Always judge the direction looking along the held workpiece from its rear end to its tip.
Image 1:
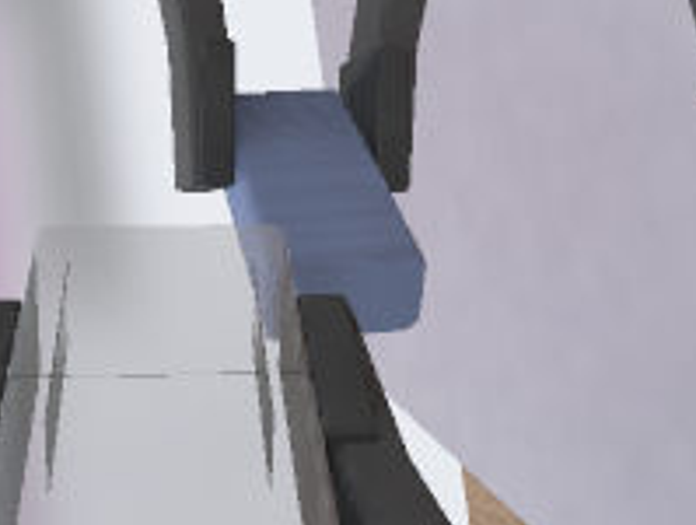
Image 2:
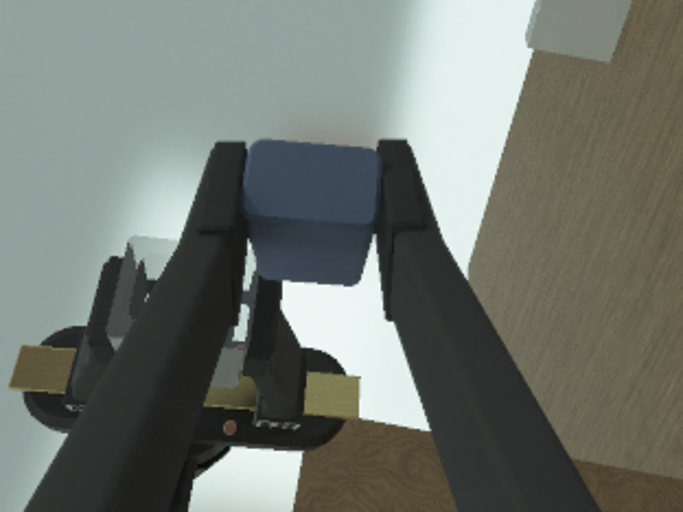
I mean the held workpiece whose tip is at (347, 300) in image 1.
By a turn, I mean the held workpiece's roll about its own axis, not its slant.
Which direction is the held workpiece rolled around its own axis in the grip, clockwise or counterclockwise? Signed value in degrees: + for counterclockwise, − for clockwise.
-6
